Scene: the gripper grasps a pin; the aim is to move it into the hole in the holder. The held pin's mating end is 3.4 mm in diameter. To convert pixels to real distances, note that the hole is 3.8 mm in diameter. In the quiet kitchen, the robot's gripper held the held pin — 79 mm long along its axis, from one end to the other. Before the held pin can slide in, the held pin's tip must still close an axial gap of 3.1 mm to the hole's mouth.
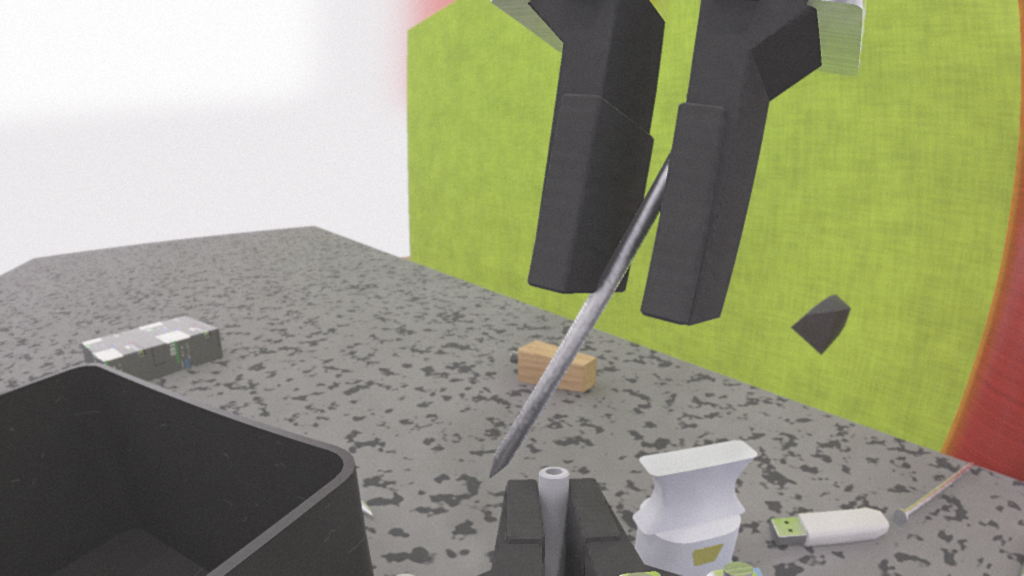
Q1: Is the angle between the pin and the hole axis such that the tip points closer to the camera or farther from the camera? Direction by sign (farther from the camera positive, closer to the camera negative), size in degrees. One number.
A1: 14

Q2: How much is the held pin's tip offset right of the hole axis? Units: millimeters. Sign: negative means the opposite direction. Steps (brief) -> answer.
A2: Tip at (489, 477), hole at (554, 471)
Gap along the axis ≈ 3.1 mm
Pushed straight in, it lands at (490, 491)
Its miss has a component of 63.8 px left
Scale that way ≈ 4.85 px/mm
Offset = 63.8 / 4.85 = 13.2 mm
Answer: -13.2

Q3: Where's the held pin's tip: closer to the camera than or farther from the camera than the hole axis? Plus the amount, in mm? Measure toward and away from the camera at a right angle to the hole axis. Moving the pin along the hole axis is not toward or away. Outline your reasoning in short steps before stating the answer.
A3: Tip at (489, 477), hole at (554, 471)
Gap along the axis ≈ 3.1 mm
Pushed straight in, it lands at (490, 491)
Its miss has a component of 20.6 px closer to the camera
Scale that way ≈ 1.87 px/mm
Offset = 20.6 / 1.87 = 11.0 mm
Answer: closer, 11.0 mm

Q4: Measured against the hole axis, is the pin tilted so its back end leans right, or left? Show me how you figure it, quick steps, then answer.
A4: Tip at (489, 477)
50 mm back along its center line: (624, 254)
If it were straight, that would be at (489, 217)
The difference has a component of 131.8 px right
At about 5.76 px/mm, that's 131.8 / 5.76 = 22.9 mm
Its back end leans asin(22.9 / 50) = 27° that way, so its tip points left
Answer: right

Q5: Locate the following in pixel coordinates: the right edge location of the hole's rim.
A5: (562, 471)

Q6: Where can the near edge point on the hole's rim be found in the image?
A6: (554, 474)

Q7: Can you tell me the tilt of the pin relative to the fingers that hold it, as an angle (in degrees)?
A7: 19°

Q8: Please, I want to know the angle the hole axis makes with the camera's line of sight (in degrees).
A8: 68°

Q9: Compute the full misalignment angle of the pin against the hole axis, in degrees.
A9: 31°
